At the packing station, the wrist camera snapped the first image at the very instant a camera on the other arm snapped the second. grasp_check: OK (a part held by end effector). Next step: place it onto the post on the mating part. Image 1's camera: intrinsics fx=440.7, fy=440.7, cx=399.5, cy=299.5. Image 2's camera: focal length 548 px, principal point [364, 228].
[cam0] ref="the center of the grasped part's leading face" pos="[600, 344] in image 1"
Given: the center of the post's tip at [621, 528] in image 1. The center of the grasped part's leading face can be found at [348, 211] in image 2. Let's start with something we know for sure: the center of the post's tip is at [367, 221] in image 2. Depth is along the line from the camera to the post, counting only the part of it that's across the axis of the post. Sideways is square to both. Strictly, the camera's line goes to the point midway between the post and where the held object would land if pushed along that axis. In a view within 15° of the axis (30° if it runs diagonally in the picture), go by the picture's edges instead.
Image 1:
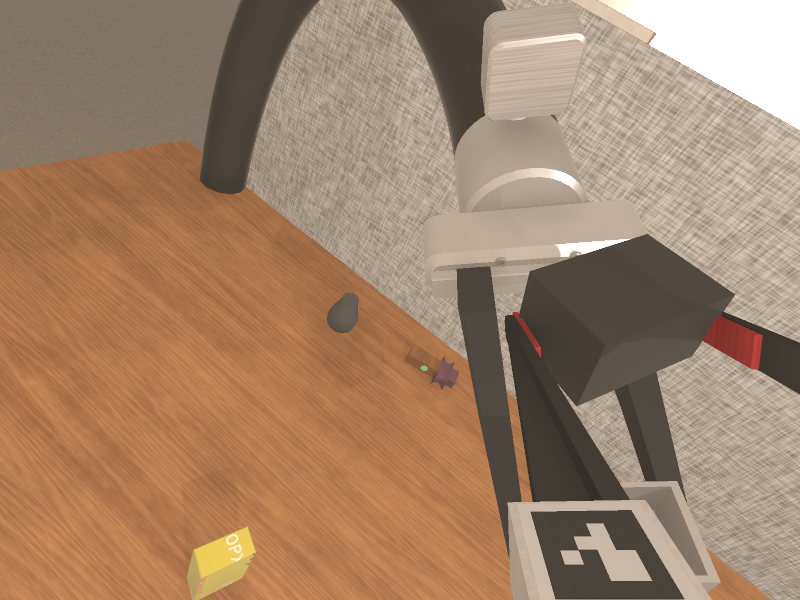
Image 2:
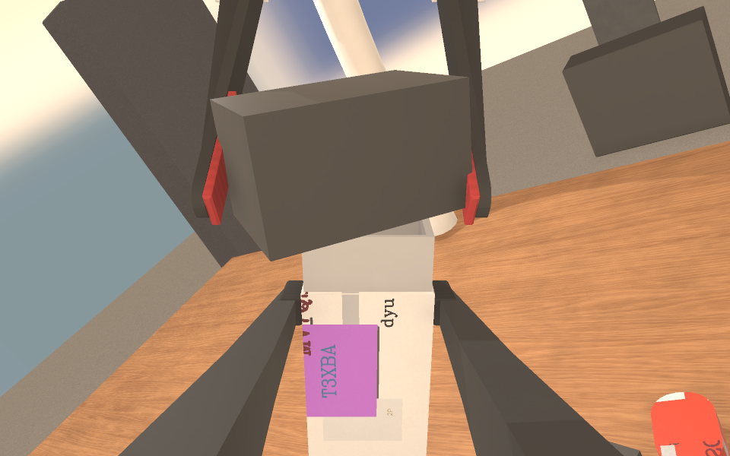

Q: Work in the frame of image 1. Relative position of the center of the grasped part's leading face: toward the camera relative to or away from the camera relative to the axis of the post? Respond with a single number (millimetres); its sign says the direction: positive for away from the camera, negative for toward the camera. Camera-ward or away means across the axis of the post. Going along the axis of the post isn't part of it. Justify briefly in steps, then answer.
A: Image 1: leading end at [600, 344], post at [621, 528]
Image 2: leading end at [348, 211], post at [367, 221]
Let g be the gap along the axis, d the offset away from image 1's camera, and s the offset to the right in image 1
s ≈ -22.7 mm
In image 1 it looks 43.2 mm out along the axis: 0.43 g + 0.89 d + 0.16 s = 43.2
In image 2 it looks 2.1 mm out along the axis: 0.93 g - 0.3 d + 0.2 s = 2.1
Solving: g = 20.9 mm, d = 42.5 mm
Answer: 42.5
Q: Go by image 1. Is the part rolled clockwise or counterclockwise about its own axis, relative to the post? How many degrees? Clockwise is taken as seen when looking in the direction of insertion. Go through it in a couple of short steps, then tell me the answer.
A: Across its leading end, its midline runs from [569, 313] to [636, 380]
Matched to the post, that would run from [587, 310] to [616, 384]
So it's rolled about 25° counterclockwise
Answer: counterclockwise, 25°
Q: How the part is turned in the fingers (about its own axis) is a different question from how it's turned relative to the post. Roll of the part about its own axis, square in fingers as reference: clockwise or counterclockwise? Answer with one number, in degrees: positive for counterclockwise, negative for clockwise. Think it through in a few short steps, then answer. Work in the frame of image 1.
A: Across its leading end, its midline runs from [569, 313] to [636, 380]
Square in the fingers, that would run from [587, 310] to [616, 384]
So it's rolled about 25° counterclockwise
Answer: 25
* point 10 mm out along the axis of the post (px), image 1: [630, 514]
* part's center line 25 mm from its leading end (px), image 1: [627, 286]
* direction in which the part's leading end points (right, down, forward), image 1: [0.01, 0.72, 0.69]
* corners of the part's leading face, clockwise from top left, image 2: [233, 216], [403, 175], [473, 206], [270, 262]
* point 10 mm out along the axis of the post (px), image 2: [367, 190]
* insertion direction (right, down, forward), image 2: [0.00, 0.93, 0.37]
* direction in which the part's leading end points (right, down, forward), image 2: [0.10, 0.92, 0.37]
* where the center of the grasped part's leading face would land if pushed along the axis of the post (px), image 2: [349, 294]
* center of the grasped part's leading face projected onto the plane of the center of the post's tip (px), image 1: [588, 383]
